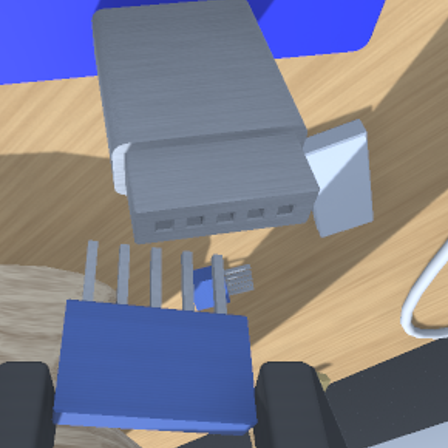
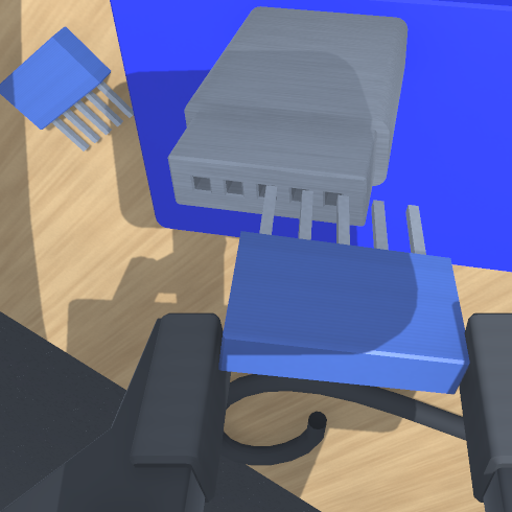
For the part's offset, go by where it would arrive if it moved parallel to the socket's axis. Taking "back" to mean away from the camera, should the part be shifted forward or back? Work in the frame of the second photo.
back
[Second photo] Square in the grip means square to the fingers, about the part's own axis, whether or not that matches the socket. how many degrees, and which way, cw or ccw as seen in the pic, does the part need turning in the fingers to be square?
11° ccw
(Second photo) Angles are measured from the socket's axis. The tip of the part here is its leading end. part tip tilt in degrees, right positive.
-9
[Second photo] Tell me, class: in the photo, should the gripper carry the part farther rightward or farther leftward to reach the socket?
It should carry it farther leftward.
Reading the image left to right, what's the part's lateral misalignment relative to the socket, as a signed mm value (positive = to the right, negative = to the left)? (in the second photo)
+11 mm
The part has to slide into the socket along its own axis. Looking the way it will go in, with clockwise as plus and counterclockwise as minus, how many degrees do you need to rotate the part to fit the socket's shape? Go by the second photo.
-10°
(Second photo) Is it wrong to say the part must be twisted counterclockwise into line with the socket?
No
